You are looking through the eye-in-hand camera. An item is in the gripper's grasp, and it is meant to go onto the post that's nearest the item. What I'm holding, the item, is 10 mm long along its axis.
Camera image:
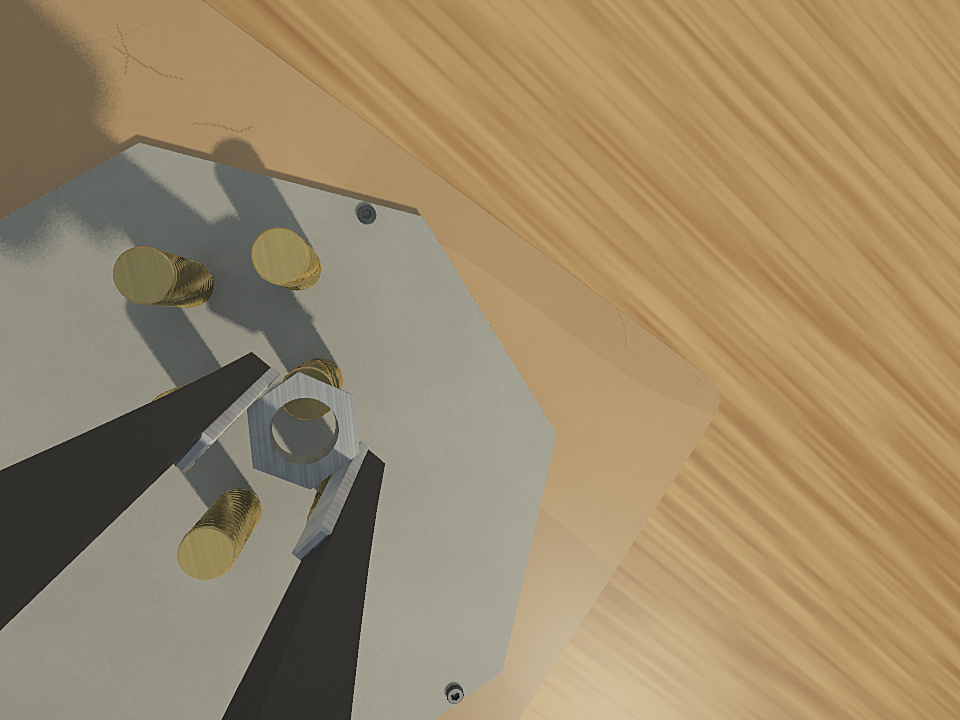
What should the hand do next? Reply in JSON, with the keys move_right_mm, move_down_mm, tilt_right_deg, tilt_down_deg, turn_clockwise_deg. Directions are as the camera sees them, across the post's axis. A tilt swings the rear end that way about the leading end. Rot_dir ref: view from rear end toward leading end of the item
{"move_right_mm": 0.1, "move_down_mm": -5.8, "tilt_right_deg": -7, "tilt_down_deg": 4, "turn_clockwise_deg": 0}
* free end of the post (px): (307,393)
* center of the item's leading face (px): (304,425)
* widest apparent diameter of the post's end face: 56 px
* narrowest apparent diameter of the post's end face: 53 px
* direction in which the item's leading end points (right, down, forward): [-0.30, 0.01, 0.95]
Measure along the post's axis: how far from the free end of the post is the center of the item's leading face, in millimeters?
Can't tell exactly from nearly end-on: about 0 to 10 mm. A side view would settle it.
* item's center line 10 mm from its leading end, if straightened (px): (297,435)
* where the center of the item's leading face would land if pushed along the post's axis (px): (307,420)
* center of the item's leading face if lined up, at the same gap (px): (304,397)
